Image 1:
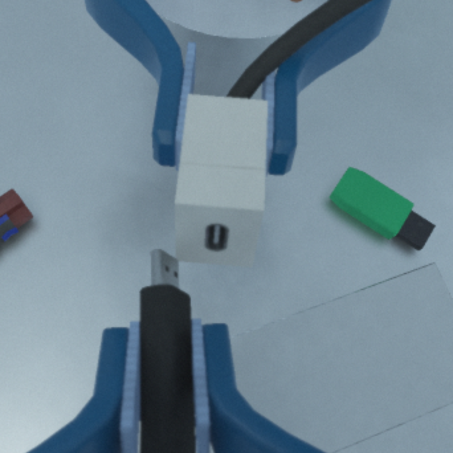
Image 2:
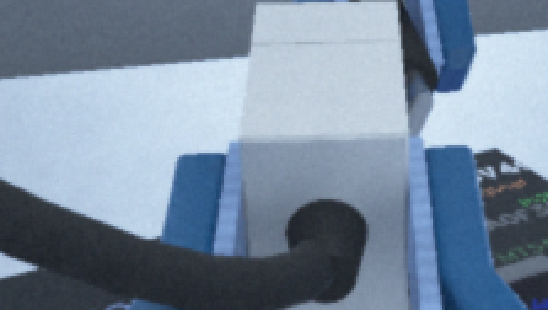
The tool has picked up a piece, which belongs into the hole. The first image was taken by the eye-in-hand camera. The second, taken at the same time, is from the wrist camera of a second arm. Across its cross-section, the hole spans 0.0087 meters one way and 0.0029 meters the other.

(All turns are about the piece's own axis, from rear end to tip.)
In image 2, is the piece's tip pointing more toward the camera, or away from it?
toward

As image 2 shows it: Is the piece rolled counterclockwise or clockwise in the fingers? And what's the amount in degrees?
clockwise, 25 deg

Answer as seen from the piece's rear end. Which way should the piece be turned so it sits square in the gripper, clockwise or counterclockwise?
clockwise
